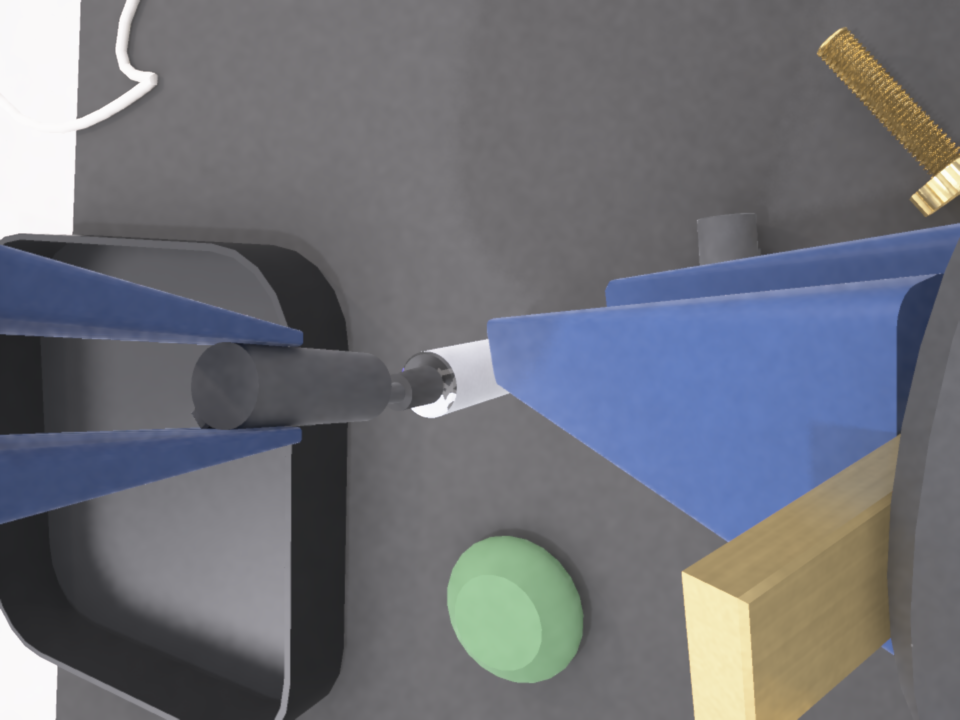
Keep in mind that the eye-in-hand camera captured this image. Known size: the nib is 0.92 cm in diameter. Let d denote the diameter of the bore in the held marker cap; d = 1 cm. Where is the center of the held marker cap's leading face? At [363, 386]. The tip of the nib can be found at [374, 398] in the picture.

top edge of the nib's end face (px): [372, 391]
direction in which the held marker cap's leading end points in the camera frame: [0.42, 0.04, 0.91]
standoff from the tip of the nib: 6 mm
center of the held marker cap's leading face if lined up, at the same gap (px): [355, 403]
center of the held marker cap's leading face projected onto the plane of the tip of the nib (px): [381, 382]

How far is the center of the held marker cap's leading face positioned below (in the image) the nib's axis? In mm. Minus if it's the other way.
-3

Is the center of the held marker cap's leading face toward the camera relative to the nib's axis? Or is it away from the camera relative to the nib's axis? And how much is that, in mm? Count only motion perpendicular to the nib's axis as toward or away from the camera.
toward, 3 mm

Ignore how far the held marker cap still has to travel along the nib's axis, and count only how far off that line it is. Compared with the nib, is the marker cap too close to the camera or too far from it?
Too close

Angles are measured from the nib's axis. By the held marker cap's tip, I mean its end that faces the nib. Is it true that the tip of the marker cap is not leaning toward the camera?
Yes

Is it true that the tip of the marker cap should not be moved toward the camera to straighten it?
No

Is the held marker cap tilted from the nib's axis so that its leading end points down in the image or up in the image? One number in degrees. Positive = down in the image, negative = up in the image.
7
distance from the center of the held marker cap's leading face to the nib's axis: 4 mm
